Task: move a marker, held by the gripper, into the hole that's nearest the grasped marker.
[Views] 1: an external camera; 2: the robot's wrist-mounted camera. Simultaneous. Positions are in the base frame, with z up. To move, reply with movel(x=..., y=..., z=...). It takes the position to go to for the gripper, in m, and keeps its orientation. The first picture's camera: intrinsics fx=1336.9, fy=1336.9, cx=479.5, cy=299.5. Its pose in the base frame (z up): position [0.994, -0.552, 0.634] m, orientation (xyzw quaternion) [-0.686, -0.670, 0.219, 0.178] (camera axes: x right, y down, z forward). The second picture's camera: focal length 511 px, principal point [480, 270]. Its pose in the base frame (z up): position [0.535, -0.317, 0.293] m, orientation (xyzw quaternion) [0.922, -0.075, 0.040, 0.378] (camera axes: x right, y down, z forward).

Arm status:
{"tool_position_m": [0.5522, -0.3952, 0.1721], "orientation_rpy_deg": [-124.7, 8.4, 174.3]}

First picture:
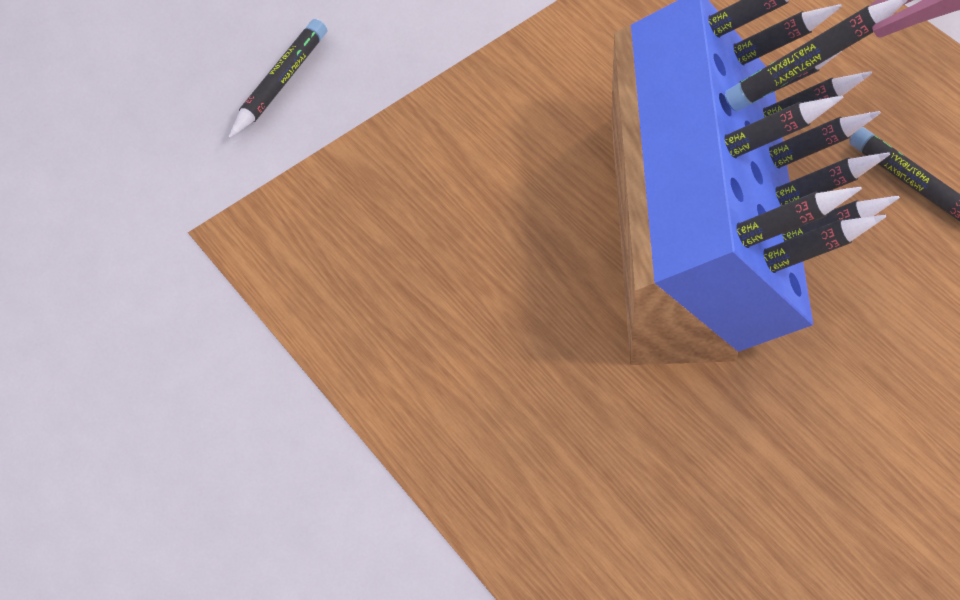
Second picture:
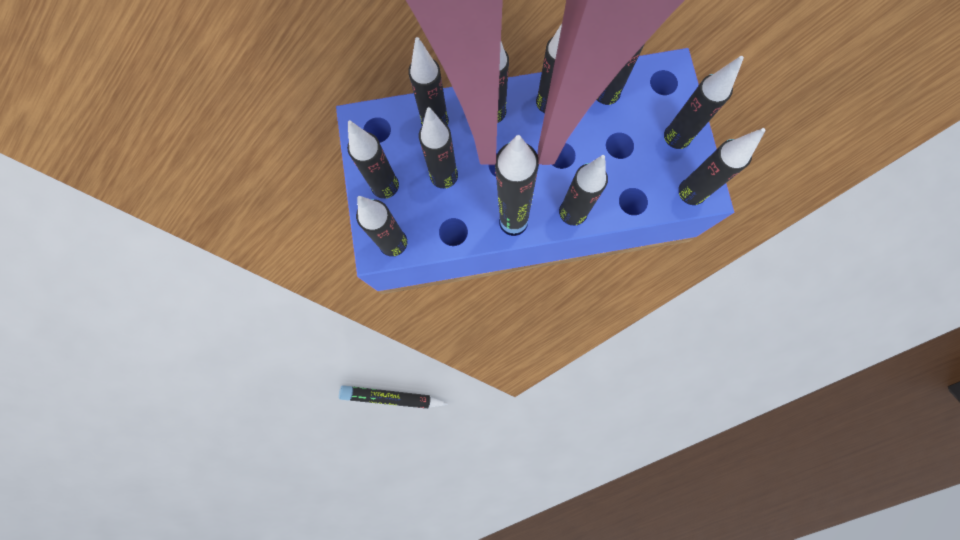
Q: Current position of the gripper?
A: [0.5522, -0.3952, 0.1721]
